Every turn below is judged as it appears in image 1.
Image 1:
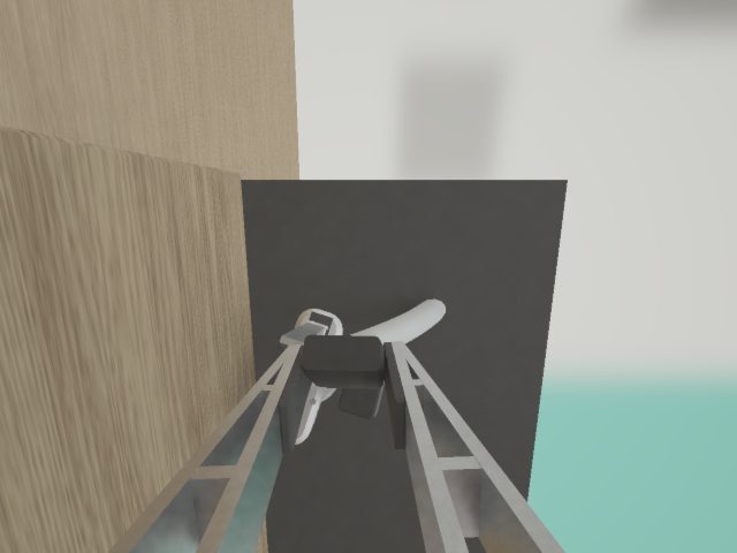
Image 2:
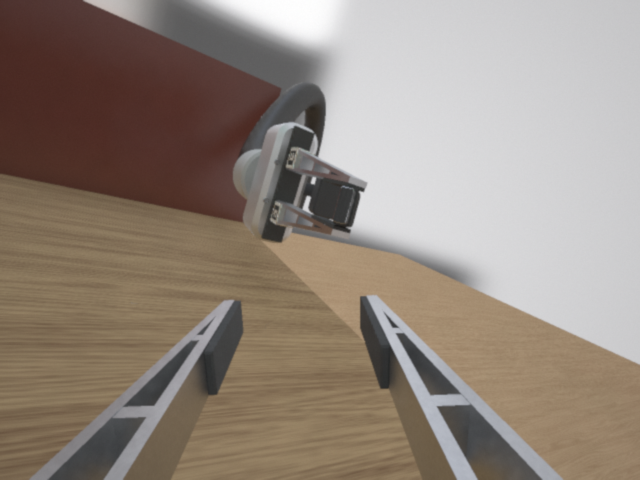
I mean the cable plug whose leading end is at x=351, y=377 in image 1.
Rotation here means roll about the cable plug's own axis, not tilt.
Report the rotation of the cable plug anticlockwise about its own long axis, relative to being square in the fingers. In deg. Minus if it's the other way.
-4
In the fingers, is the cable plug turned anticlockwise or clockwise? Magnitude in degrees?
Clockwise, 4°
